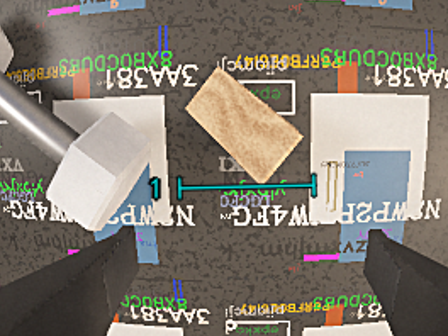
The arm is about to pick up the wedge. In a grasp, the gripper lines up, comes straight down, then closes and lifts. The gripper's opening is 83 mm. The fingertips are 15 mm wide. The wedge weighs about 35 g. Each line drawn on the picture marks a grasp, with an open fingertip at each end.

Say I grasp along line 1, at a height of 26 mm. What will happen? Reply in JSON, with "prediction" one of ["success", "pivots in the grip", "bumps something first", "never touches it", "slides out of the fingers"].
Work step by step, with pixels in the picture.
Open fingertips: (179, 188) and (313, 185)
Way in: clear.
The fingers overlap it by 21 mm from their tips.
They meet a corner or a slope.
That's too steep for friction to hold.
Answer: {"prediction": "slides out of the fingers"}
